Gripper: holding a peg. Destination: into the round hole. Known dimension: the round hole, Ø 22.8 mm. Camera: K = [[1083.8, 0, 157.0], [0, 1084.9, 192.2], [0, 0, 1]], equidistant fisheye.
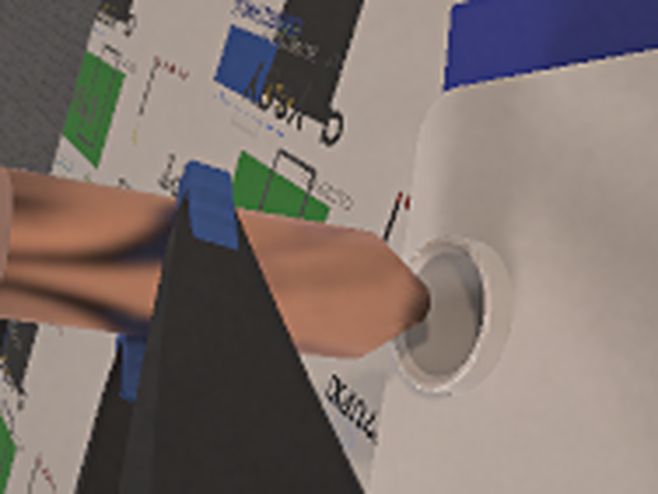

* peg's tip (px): (418, 303)
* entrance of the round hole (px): (436, 312)
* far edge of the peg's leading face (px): (406, 301)
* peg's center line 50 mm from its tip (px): (160, 266)
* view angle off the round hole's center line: 51 degrees
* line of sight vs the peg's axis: 53 degrees
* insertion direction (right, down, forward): [0.90, 0.19, 0.40]
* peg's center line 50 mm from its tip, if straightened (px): (164, 258)
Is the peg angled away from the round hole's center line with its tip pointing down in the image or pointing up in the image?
up
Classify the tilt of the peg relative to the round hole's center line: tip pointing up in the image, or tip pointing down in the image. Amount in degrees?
up, 2 degrees
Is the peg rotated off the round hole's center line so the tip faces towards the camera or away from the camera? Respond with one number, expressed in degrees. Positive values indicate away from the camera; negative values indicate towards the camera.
-1
